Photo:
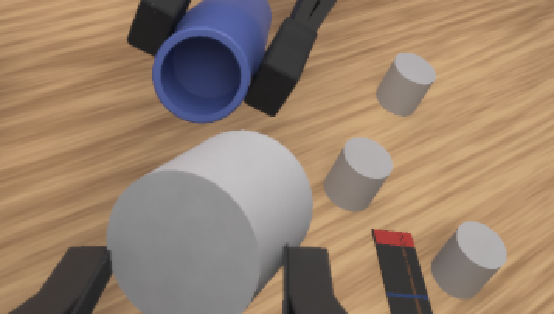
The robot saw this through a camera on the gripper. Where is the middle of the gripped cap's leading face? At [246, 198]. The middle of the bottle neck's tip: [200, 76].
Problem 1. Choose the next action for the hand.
Tilt the gripped cap's tail end 19° right, pivoting on its leading end. Shift the gripped cap 11 mm left and 19 mm up in the image. Then push it straight on.
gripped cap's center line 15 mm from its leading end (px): [213, 225]
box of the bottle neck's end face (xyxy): [153, 29, 247, 121]
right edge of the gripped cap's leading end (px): [313, 205]
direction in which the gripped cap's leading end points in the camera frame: [0.32, -0.15, 0.94]
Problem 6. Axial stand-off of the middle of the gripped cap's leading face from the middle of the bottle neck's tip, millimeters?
Hard to tell from nearly end-on: about 14 to 32 mm. A side view would help.
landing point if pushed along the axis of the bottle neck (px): [252, 162]
